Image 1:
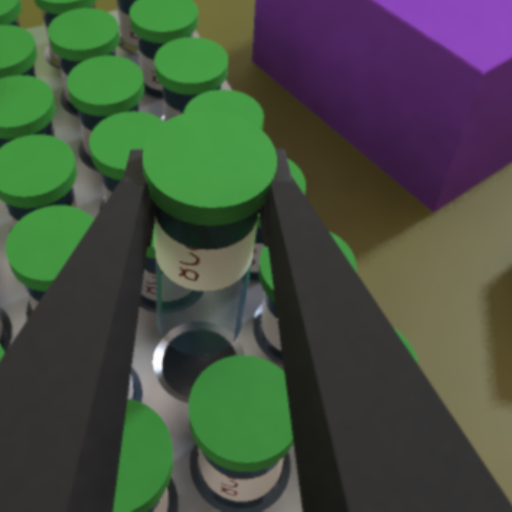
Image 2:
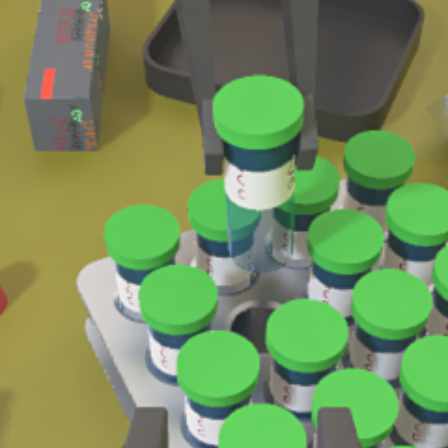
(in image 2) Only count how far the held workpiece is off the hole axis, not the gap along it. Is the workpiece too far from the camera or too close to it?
Too far from the camera, by 6.1 mm.

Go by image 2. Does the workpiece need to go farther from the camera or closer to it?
Closer to the camera, by 6.1 mm.

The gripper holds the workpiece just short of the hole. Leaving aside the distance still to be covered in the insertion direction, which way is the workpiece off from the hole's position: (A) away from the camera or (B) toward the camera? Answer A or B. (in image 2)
A

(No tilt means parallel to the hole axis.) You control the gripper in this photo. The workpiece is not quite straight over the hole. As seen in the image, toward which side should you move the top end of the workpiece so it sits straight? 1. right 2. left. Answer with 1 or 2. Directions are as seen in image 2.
1

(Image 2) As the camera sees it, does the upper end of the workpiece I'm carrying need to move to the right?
Yes

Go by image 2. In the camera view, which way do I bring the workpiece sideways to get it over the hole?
To the right

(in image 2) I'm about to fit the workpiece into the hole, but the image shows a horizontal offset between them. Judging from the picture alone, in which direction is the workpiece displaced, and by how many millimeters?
Left, 1.1 mm.
